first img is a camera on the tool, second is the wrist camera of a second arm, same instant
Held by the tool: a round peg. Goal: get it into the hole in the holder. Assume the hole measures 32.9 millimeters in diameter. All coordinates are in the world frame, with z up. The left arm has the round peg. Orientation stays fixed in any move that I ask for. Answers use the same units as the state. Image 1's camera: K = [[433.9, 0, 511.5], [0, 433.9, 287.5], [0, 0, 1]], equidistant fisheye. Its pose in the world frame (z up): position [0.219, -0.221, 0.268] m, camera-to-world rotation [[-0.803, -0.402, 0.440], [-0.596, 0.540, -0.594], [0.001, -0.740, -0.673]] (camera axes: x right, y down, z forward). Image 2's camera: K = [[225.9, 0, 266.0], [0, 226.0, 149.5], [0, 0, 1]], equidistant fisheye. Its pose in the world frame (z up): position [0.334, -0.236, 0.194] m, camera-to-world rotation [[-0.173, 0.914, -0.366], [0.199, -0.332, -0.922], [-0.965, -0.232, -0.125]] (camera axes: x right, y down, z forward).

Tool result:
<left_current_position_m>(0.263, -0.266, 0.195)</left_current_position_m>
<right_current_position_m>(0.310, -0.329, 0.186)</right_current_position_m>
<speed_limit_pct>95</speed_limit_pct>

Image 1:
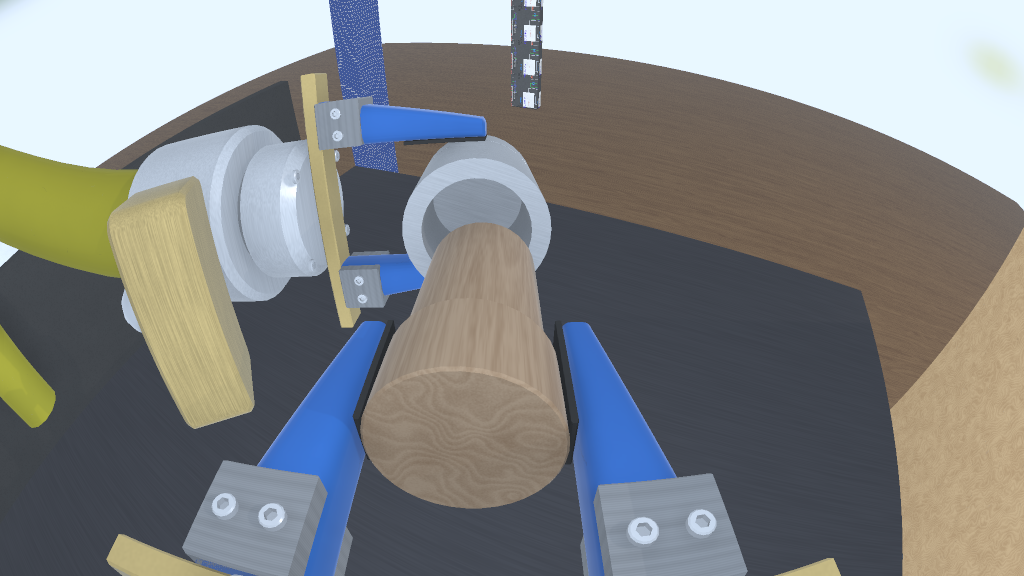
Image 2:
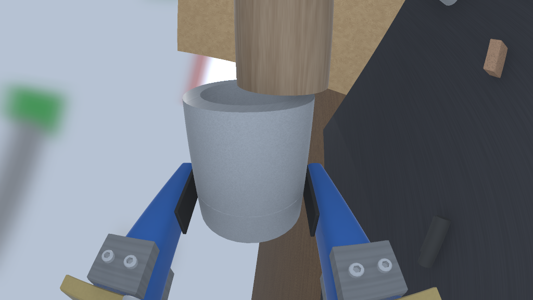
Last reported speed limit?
95%

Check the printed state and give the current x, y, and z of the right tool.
(0.310, -0.329, 0.186)

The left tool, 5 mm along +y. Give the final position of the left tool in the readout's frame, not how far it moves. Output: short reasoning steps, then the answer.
Now at (0.263, -0.266, 0.195)
Move by (0.000, 0.005, 0.000)
x: 0.263 + 0.000 = 0.263
y: -0.266 + 0.005 = -0.261
z: 0.195 + 0.000 = 0.195
Answer: (0.263, -0.261, 0.195)
